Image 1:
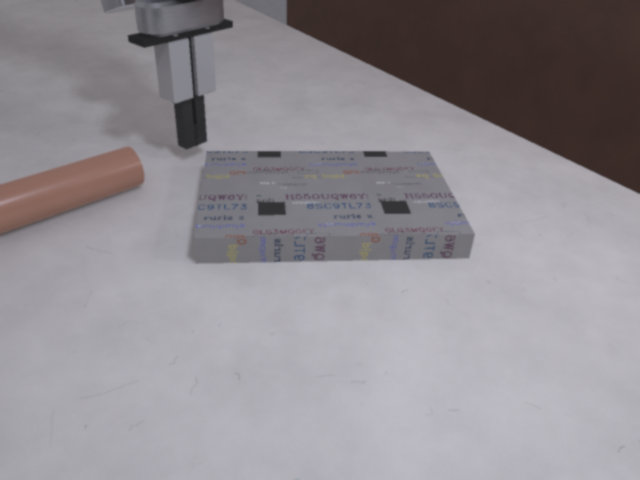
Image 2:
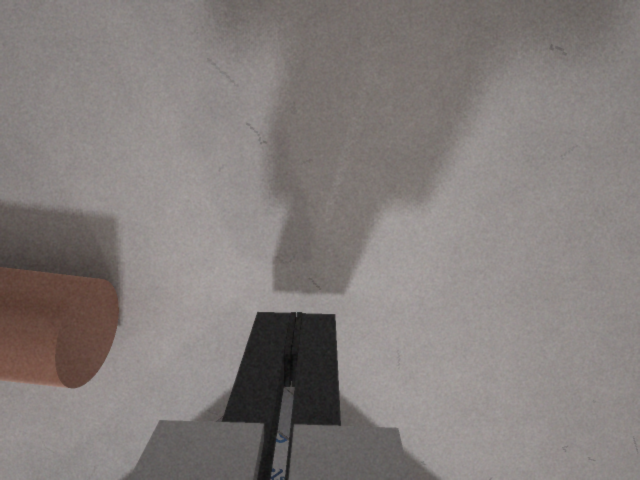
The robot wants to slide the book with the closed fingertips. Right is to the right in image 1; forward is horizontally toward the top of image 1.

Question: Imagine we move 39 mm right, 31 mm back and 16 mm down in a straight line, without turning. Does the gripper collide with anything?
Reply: Yes
